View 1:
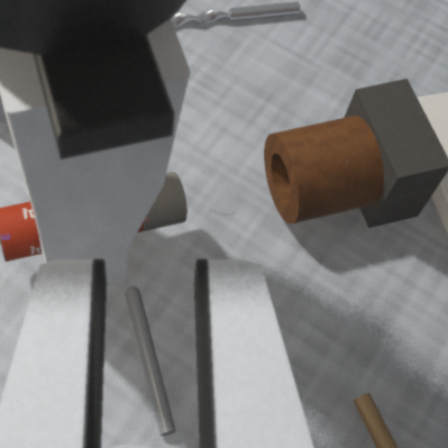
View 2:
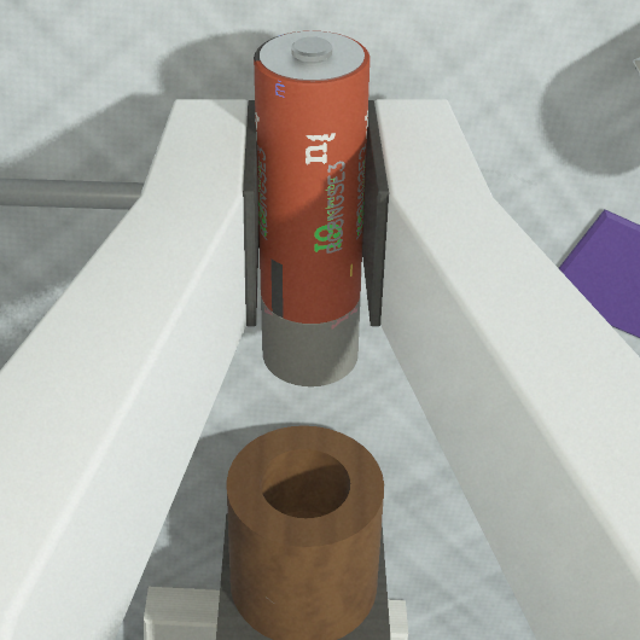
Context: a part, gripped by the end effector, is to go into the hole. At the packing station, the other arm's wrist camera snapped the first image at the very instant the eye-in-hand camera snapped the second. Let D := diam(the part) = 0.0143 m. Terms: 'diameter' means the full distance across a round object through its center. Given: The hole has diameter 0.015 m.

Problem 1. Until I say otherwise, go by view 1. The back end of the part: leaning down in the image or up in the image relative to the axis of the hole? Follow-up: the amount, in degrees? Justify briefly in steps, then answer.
Tip at (179, 196)
30 mm back along its center line: (73, 219)
If it were straight, that would be at (72, 220)
The difference has a component of 1.1 px up in the image
At about 3.73 px/mm, that's 1.1 / 3.73 = 0.3 mm
Its back end leans asin(0.3 / 30) = 1° that way, so its tip points down in the image
Answer: 1 degree up

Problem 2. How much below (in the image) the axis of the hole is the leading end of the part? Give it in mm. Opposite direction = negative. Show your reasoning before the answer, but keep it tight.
Tip at (179, 196), hole at (280, 178)
Gap along the axis ≈ 29.7 mm
Pushed straight in, it lands at (281, 174)
Its miss has a component of 4.6 px up in the image
Scale that way ≈ 3.56 px/mm
Offset = 4.6 / 3.56 = 1.3 mm
Answer: -1.3

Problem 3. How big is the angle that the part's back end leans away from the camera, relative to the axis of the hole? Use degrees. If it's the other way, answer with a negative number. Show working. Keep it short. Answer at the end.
If it were straight, the part would be seen about 79° from end-on
It's seen about 76° from end-on
Its back end leans 79 - 76 = 3° toward the camera, so its tip points away from the camera
Answer: -3

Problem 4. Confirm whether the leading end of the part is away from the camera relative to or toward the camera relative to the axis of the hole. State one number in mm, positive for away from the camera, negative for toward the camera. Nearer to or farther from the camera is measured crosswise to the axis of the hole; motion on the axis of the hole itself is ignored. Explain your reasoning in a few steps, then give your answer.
View 1: tip at (179, 196), hole at (280, 178)
View 2: tip at (310, 354), hole at (305, 482)
Let g be the gap along the axis, d the offset away from view 1's camera, and s the offset downward in view 1
s ≈ -1.3 mm
In view 1 it looks 27.7 mm out along the axis: 0.95 g + 0.31 d = 27.7
In view 2 it looks 18.5 mm out along the axis: 0.67 g + 0.66 d + 0.33 s = 18.5
Solving: g = 29.6 mm, d = -1.4 mm
Answer: -1.4
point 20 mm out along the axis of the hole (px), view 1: (213, 194)
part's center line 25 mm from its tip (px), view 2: (311, 219)
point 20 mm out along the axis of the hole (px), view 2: (306, 392)
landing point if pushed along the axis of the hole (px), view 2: (307, 492)
